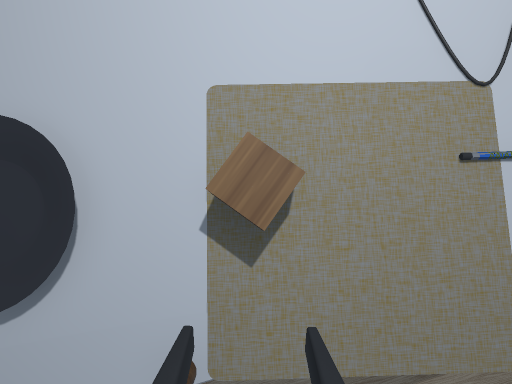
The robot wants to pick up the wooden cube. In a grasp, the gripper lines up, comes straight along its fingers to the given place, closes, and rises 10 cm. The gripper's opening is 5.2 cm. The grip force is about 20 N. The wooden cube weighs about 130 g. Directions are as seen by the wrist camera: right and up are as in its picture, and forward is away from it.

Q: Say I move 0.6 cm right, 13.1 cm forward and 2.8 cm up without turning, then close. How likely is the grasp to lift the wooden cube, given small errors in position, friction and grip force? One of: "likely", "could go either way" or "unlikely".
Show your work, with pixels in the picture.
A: Open fingertips: (230, 236) and (288, 236)
Their height above the table: 3.4 cm
Way in: clear.
The fingers overlap it by 0.3 cm from their tips.
They only catch its edge, so the first finger pushes it aside.
Answer: unlikely
